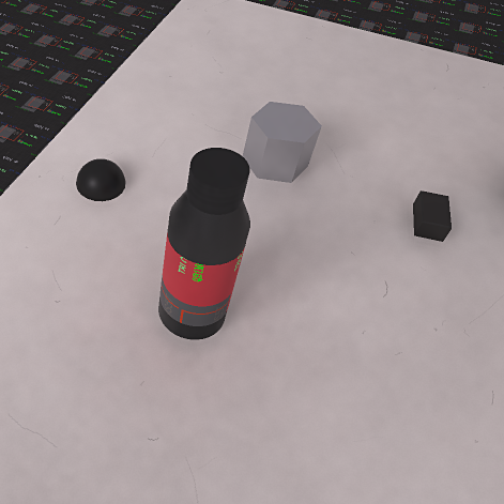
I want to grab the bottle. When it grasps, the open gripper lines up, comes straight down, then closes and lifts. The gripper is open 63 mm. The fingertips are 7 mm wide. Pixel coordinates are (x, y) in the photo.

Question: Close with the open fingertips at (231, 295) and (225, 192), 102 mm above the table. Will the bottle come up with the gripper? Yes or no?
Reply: No
